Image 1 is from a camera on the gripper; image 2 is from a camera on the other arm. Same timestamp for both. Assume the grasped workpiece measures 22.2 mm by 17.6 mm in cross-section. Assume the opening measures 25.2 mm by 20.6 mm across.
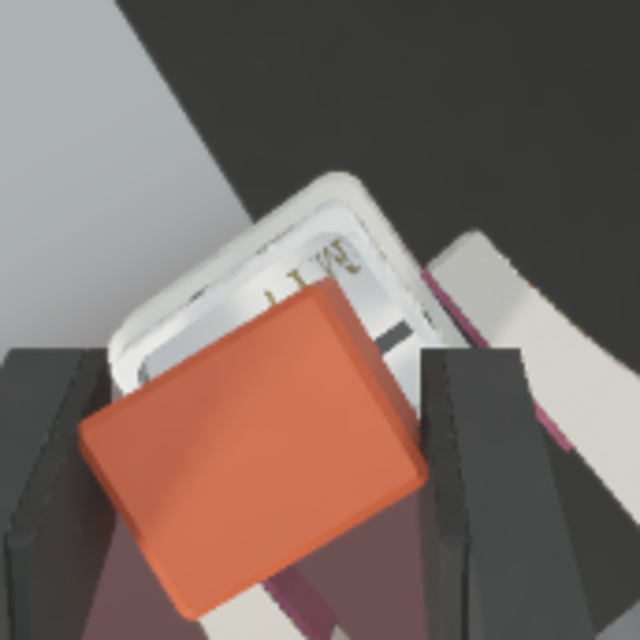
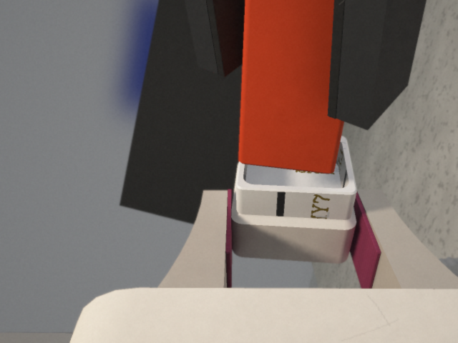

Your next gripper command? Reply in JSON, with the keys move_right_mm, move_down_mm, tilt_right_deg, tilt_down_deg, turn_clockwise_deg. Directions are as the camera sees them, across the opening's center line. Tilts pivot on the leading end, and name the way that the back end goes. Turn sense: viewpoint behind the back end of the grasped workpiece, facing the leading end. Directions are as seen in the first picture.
{"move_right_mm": 1.0, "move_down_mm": -2.3, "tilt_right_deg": 1, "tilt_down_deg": 6, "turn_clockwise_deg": -4}
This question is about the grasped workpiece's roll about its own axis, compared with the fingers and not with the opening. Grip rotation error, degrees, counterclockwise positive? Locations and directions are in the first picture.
+31°
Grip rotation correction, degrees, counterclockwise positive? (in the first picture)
-31°
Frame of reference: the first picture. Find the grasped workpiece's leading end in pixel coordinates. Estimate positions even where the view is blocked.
(280, 410)
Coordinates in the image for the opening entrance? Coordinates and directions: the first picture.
(291, 380)
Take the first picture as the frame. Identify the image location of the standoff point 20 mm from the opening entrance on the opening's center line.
(284, 418)
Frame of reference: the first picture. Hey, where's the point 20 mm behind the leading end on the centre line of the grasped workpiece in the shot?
(268, 428)
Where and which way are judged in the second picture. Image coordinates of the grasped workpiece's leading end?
(287, 151)
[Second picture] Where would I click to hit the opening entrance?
(294, 159)
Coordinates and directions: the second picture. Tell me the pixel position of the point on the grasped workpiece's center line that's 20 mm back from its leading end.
(296, 74)
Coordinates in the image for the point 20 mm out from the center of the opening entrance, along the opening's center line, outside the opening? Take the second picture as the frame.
(300, 89)
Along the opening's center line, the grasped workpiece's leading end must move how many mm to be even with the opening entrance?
3.5 mm
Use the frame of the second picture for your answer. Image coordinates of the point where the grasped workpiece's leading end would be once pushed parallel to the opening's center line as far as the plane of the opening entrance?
(286, 162)
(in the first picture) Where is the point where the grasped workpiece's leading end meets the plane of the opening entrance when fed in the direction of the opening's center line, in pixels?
(282, 403)
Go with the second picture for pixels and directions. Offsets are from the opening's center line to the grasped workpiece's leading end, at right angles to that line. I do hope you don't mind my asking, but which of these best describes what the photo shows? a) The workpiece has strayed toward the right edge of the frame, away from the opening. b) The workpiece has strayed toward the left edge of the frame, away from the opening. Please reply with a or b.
b
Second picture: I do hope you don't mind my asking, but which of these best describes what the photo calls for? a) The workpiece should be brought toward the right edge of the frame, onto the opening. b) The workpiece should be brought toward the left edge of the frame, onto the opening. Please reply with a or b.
a
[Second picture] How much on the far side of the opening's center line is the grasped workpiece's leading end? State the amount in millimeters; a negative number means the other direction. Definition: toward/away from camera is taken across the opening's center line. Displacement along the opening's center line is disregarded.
-1.4
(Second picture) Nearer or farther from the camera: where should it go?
farther
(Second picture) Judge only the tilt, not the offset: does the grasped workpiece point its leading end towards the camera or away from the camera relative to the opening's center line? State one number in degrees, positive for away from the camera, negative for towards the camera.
-5
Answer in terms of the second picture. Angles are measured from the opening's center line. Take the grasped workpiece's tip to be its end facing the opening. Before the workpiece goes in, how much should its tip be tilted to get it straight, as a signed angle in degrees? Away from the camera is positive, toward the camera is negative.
+5°
